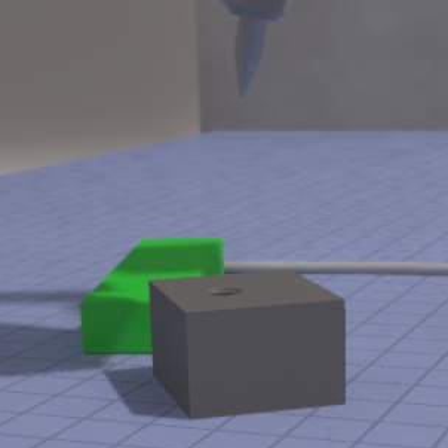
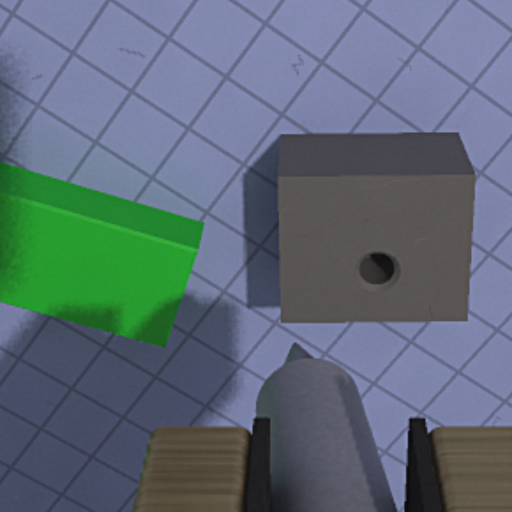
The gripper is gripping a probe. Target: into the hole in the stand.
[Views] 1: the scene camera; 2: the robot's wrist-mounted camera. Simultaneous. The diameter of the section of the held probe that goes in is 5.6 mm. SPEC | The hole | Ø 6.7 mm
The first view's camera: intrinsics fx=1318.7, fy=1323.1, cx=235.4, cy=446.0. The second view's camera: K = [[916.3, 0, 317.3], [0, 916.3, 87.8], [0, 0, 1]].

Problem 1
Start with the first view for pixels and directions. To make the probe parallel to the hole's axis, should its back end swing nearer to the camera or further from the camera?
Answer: further
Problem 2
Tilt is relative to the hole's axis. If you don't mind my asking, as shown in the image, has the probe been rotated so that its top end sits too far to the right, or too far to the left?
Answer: Its top end sits 10° too far to the right.
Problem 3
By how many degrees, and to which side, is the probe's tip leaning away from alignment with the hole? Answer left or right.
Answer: 10 degrees, left
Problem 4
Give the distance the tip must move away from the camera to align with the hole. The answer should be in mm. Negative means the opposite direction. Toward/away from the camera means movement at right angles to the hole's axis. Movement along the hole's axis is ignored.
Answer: -16.5
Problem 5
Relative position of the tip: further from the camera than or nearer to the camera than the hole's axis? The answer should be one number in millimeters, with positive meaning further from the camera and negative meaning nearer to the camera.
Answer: 16.5
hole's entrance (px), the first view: (221, 291)
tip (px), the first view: (241, 96)
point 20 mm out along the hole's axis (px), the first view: (217, 187)
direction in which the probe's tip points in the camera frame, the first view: [-0.14, 0.92, 0.36]
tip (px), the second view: (295, 345)
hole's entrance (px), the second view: (377, 271)
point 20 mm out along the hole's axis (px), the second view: (385, 334)
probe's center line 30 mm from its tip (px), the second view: (320, 465)
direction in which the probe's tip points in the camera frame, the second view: [-0.12, -0.18, 0.98]
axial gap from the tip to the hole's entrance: 35.9 mm
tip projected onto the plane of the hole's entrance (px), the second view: (297, 228)
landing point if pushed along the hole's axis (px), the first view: (246, 275)
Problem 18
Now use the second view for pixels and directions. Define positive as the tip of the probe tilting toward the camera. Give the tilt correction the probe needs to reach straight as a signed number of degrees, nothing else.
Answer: 8
